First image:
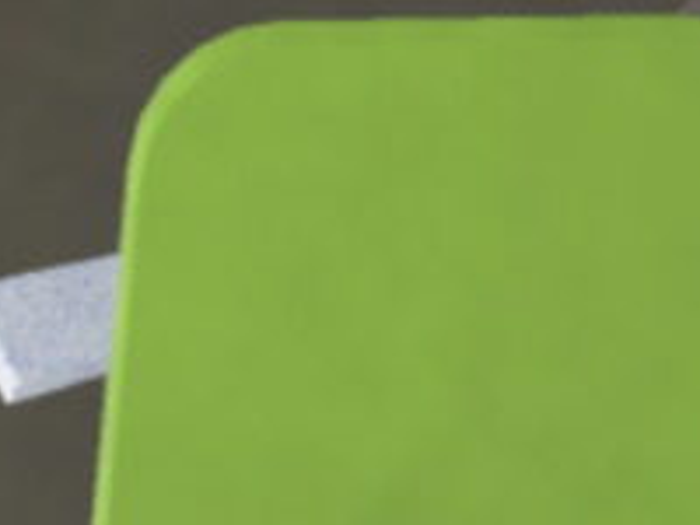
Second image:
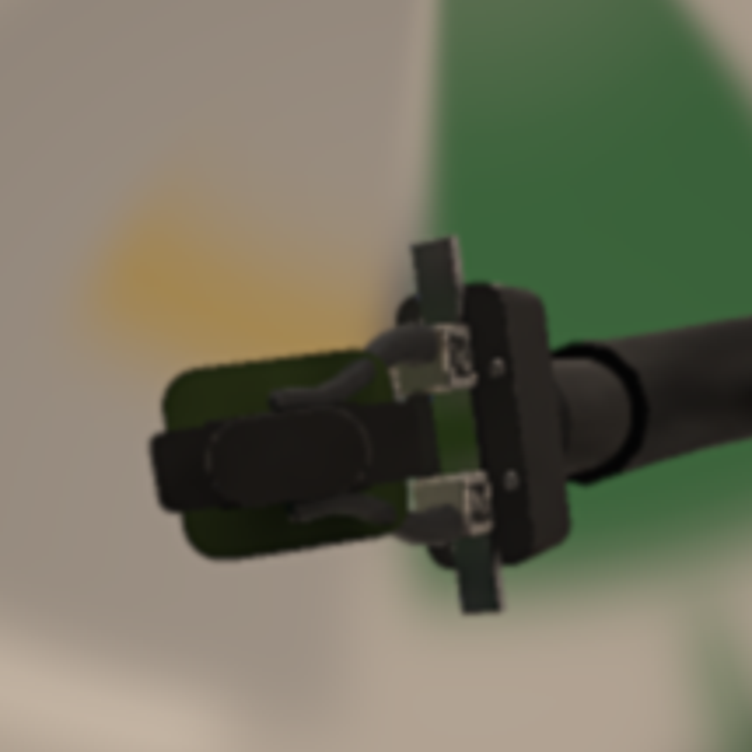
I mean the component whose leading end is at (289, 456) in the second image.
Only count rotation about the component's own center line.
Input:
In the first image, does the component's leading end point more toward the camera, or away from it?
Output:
Away
